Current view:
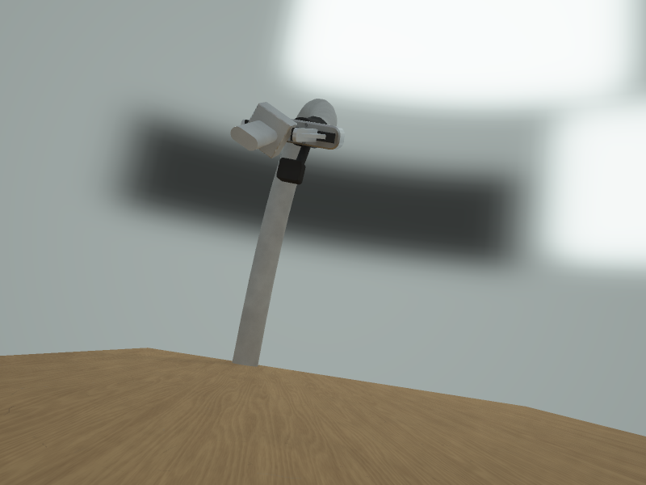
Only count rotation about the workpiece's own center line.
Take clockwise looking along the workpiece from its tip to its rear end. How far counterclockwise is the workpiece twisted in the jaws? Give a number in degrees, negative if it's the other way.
-26

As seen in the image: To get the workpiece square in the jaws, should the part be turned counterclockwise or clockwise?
counterclockwise
